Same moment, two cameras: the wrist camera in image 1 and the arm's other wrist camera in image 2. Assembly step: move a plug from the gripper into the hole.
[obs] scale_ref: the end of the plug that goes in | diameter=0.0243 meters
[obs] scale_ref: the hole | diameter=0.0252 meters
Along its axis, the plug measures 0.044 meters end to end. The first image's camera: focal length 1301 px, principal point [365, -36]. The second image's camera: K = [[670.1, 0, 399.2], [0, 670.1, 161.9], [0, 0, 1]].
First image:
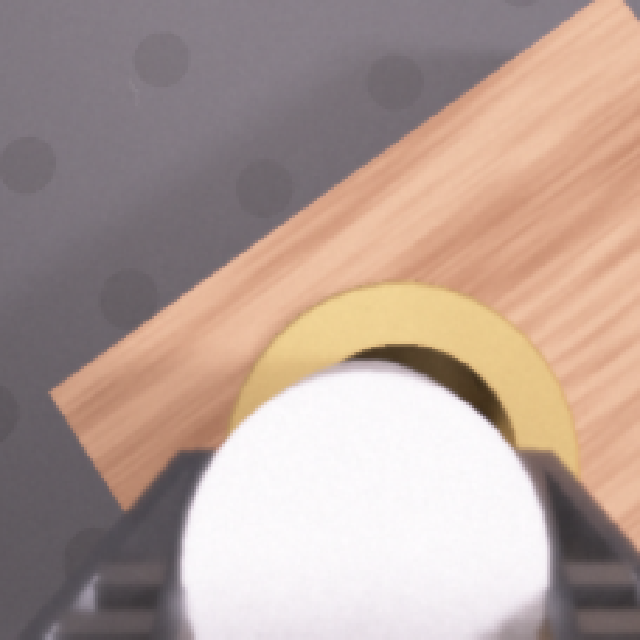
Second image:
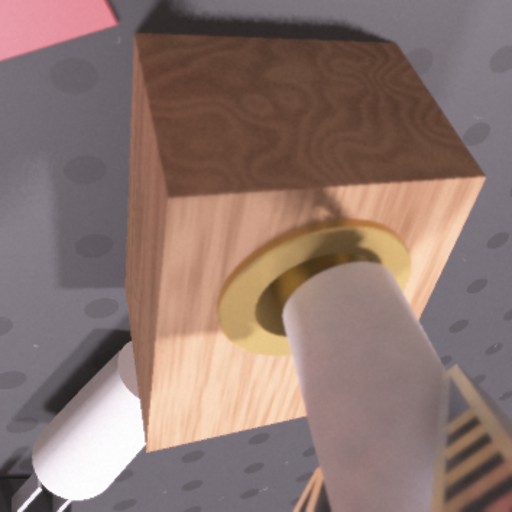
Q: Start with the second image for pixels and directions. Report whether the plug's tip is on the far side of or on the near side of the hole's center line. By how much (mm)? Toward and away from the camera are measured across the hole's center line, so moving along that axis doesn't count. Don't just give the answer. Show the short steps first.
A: Tip at [340, 301], hole at [320, 297]
Gap along the axis ≈ 3.8 mm
Pushed straight in, it lands at [334, 285]
Its miss has a component of 5.5 px to the near side
Scale that way ≈ 2.91 px/mm
Offset = 5.5 / 2.91 = 1.9 mm
Answer: Near side, 1.9 mm
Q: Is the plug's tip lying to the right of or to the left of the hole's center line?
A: Right
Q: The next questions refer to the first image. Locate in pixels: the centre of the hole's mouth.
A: [401, 465]
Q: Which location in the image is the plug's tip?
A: [365, 469]
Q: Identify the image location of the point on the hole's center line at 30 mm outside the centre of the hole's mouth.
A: [411, 516]
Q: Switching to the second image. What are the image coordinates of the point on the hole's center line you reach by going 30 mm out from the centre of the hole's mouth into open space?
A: [373, 443]
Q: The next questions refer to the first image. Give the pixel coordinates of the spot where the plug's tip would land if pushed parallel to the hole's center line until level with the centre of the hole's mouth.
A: [365, 464]
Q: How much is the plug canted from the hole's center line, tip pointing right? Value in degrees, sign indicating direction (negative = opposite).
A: 0
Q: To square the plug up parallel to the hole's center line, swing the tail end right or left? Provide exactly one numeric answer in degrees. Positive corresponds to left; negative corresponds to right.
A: 0
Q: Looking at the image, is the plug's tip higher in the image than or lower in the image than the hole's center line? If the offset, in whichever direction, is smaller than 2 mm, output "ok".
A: ok
